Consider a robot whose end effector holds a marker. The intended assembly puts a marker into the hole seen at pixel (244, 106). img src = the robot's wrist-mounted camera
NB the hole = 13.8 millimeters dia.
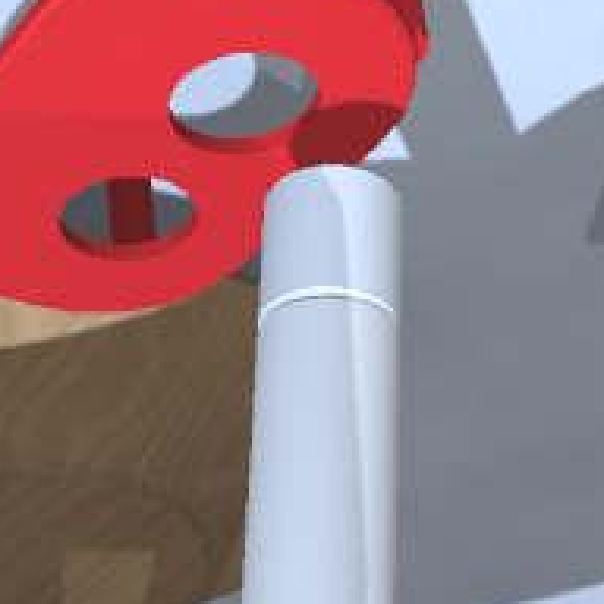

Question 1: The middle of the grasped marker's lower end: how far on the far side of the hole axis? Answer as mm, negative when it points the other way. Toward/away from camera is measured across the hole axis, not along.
2

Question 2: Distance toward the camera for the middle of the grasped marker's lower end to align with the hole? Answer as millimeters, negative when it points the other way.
2

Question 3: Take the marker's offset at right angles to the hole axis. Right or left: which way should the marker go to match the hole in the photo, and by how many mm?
Left, 7 mm

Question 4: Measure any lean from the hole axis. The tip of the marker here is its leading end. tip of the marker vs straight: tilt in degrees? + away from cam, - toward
+3°

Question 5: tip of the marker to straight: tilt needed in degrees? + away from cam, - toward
-3°

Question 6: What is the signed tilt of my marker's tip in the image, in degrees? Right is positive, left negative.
9°

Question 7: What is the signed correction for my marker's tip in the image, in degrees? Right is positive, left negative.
-9°
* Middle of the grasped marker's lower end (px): (333, 200)
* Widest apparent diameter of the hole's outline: 153 px
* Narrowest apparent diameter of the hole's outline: 100 px
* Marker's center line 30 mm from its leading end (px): (322, 504)
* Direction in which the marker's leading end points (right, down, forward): [0.05, -0.93, 0.36]
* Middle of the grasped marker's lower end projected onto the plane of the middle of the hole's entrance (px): (320, 108)
